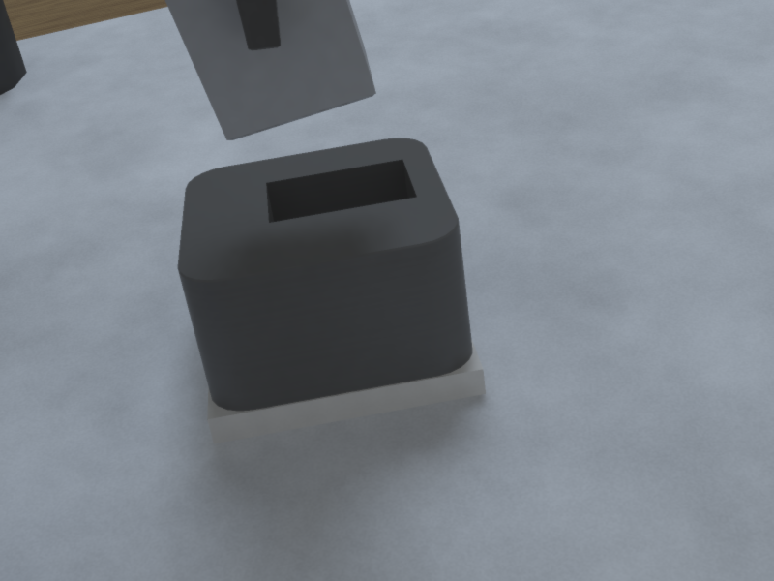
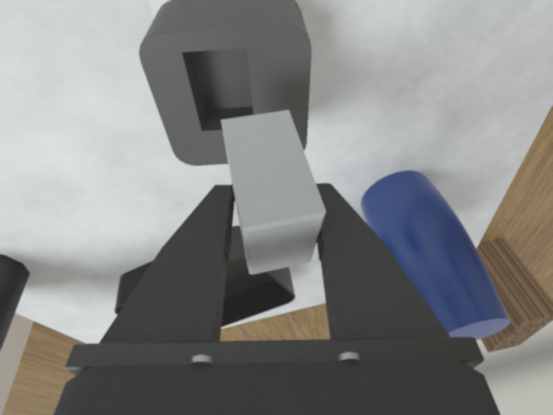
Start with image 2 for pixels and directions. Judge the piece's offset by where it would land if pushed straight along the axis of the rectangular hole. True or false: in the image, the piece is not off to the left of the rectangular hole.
True
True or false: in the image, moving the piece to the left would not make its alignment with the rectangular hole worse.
True
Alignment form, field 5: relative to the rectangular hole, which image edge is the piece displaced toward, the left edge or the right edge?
Right edge
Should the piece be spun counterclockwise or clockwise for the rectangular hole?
Counterclockwise
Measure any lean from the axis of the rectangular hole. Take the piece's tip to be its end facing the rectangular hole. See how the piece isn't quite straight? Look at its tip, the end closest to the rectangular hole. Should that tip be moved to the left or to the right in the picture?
Right
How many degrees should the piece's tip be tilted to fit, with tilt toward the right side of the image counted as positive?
10.9°
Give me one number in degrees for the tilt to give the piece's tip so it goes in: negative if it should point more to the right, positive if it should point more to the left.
-10.9°
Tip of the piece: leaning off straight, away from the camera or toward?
Toward
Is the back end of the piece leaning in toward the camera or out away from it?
away
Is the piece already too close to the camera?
No
